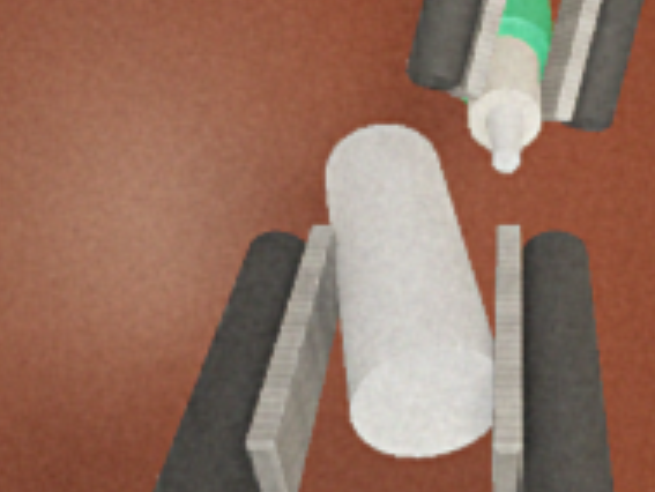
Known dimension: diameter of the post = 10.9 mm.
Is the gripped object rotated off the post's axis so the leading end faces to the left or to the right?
left
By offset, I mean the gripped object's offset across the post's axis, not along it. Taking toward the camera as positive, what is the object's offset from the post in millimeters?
-2.1 mm
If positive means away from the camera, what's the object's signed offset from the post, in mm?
+2.1 mm
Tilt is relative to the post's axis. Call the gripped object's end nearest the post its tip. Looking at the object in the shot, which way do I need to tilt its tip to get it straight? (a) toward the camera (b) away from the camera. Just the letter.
a
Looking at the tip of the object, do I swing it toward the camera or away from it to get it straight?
Toward
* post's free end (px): (506, 161)
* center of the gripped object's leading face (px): (382, 173)
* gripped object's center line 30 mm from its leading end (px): (416, 336)
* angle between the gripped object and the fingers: 13 degrees
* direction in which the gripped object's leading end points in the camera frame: [-0.20, -0.57, 0.80]
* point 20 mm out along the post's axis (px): (509, 261)
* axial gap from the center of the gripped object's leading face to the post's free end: 1.5 mm
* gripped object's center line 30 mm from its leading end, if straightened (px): (354, 342)
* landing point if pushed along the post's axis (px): (383, 166)
